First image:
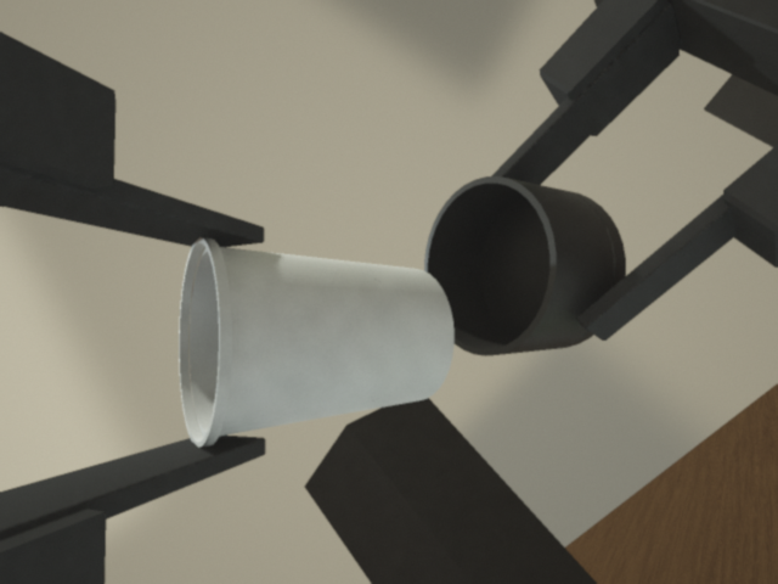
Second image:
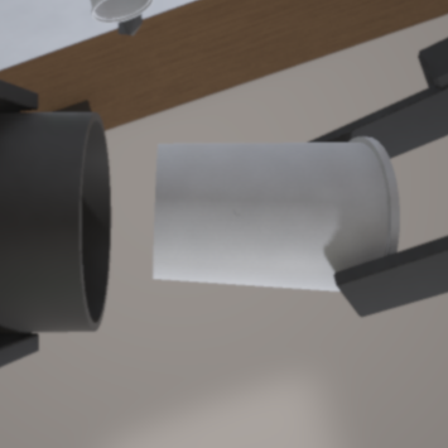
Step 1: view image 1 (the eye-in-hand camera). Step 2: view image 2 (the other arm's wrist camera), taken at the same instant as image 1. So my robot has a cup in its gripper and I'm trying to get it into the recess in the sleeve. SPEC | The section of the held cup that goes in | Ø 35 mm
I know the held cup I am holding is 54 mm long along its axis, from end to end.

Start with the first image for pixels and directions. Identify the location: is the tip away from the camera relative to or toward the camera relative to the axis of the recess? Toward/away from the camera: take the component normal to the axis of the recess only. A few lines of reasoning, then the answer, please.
The first image: tip at [411, 333], recess at [479, 266]
The second image: tip at [156, 210], recess at [98, 219]
Let g be the gap along the axis, d the offset away from the first image's camera, and s the offset downward in the first image
s ≈ 17.5 mm
In the first image it looks 17.0 mm out along the axis: 0.7 g + 0.71 d - 0.07 s = 17.0
In the second image it looks 14.7 mm out along the axis: 0.99 g + 0.1 d + 0.1 s = 14.7
Solving: g = 11.6 mm, d = 14.2 mm
So: Away

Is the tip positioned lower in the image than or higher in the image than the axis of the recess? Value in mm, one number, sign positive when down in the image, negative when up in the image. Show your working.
Tip at [411, 333], recess at [479, 266]
Gap along the axis ≈ 11.7 mm
Pushed straight in, it lands at [444, 331]
Its miss has a component of 64.7 px down in the image
Scale that way ≈ 3.7 px/mm
Offset = 64.7 / 3.7 = 17.5 mm
So: 17.5

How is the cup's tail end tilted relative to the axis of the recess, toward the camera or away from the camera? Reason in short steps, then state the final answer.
If it were straight, the cup would be seen about 53° from end-on
It's seen about 55° from end-on
Its tail end leans 55 - 53 = 2° away from the camera, so its tip points toward the camera
So: Away

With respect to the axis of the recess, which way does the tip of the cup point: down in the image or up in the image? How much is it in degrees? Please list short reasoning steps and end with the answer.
Tip at [411, 333]
50 mm back along its center line: [217, 339]
If it were straight, that would be at [219, 345]
The difference has a component of 5.0 px up in the image
At about 4.79 px/mm, that's 5.0 / 4.79 = 1.0 mm
Its tail end leans asin(1.0 / 50) = 1° that way, so its tip points down in the image
So: Down, 1 degree
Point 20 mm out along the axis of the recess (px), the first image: [419, 263]
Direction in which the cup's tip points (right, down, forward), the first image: [0.84, 0.02, 0.54]
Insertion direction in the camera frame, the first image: [0.82, 0.00, 0.57]
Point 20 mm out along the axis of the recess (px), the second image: [191, 219]
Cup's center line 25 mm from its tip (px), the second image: [251, 213]
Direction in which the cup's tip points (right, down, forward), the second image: [-1.00, -0.03, -0.03]
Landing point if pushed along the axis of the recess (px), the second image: [111, 211]
